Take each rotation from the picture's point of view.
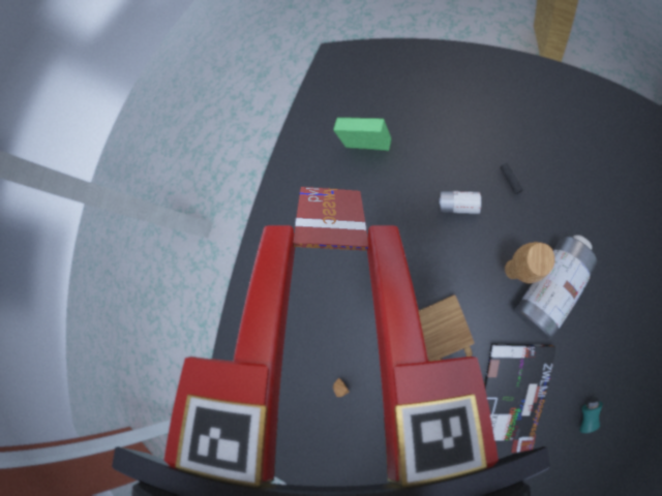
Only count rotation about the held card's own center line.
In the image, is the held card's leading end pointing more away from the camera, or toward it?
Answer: Away

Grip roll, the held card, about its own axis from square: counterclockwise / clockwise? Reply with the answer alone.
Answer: Clockwise
